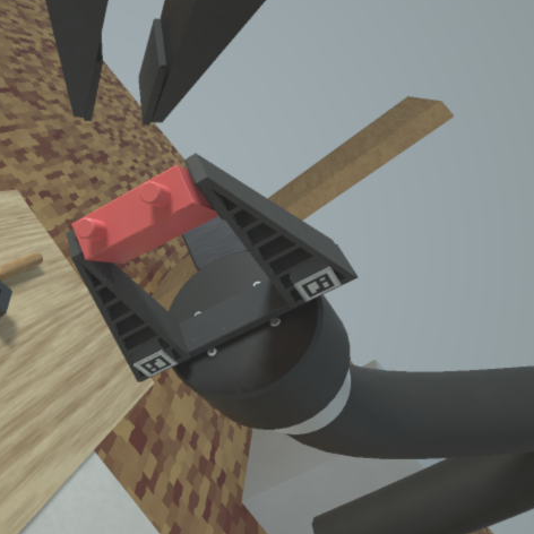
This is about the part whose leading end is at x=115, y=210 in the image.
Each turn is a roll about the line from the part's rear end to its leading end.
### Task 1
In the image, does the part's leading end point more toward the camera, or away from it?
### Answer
Toward
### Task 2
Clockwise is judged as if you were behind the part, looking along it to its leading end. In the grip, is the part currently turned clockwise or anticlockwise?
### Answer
Anticlockwise
